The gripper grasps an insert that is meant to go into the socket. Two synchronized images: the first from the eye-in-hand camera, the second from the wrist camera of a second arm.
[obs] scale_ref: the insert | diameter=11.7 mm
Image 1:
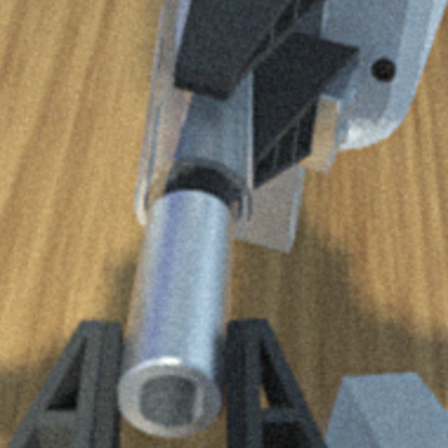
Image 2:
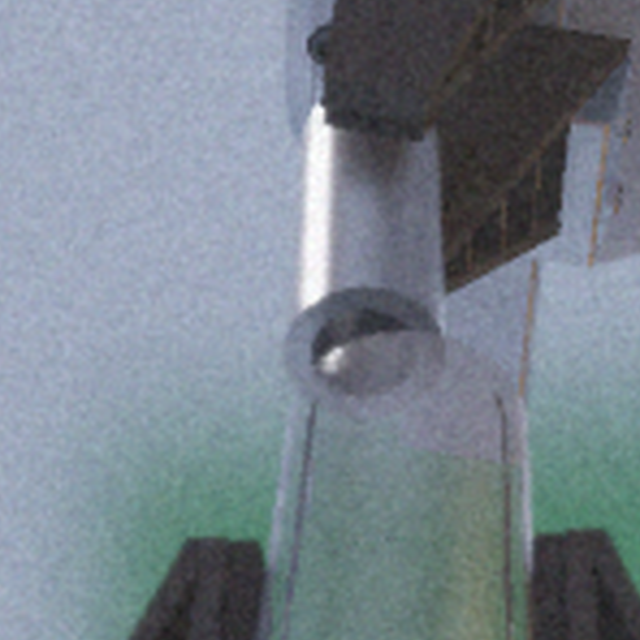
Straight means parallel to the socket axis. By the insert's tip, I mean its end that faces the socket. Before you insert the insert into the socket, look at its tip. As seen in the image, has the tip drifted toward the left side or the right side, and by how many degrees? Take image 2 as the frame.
The right side, 2 degrees

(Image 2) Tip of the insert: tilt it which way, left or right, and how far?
2° to the left

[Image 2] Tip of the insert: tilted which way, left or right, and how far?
2° to the right

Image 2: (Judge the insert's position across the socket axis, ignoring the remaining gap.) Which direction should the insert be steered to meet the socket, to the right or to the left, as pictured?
It should be steered to the right.

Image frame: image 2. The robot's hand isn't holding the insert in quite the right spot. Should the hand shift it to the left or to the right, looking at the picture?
It should shift it to the right.
